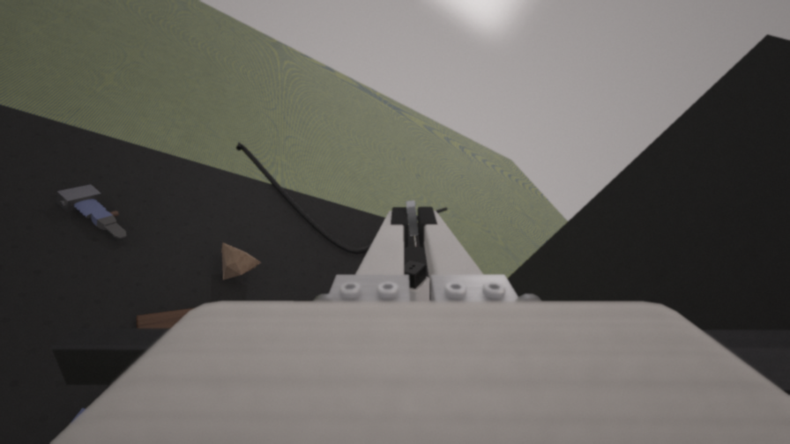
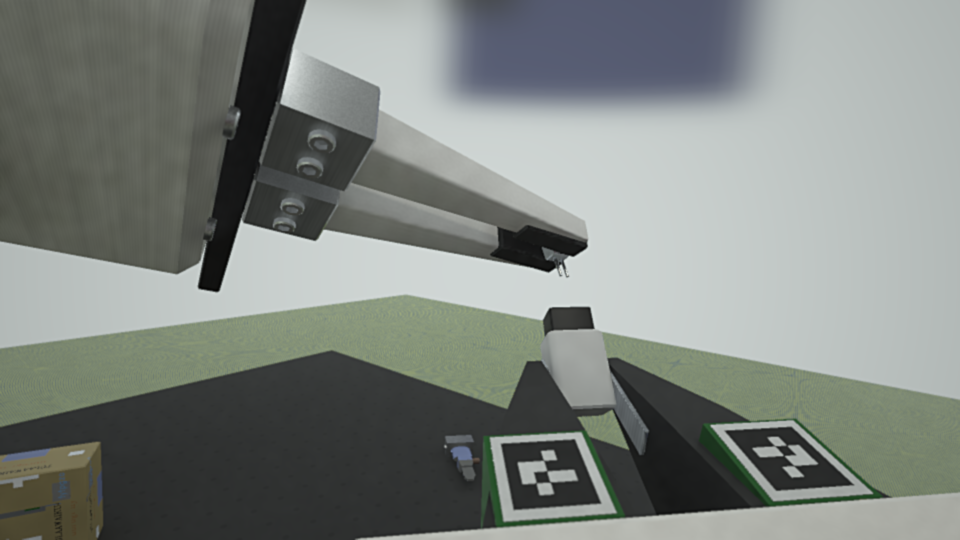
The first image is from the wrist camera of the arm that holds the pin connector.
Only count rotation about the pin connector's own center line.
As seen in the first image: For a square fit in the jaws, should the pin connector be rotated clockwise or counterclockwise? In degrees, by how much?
0°
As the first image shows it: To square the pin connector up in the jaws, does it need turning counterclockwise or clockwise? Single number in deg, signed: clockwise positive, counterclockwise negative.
0
